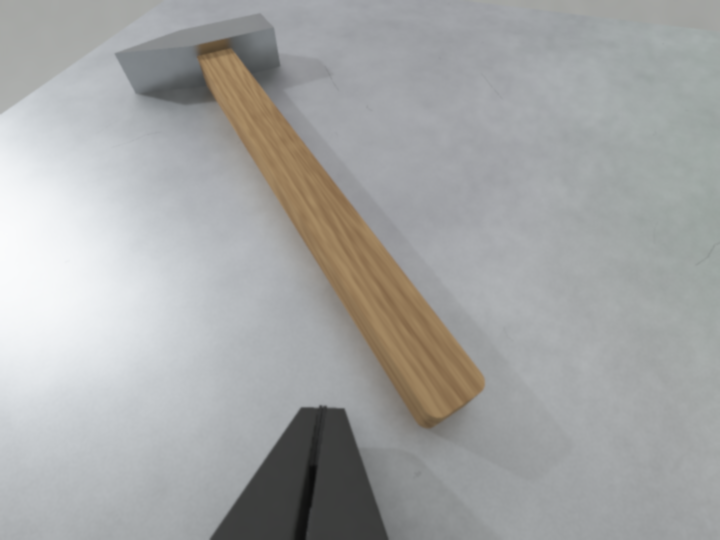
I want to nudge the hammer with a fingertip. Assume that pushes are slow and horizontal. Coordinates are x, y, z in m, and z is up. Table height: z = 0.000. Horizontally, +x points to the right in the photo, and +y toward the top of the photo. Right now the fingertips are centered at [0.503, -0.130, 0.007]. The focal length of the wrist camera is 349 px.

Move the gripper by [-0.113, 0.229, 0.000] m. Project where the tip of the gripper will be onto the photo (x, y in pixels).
[174, 55]

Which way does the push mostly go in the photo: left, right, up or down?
up

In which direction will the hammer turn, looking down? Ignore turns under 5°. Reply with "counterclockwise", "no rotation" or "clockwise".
clockwise
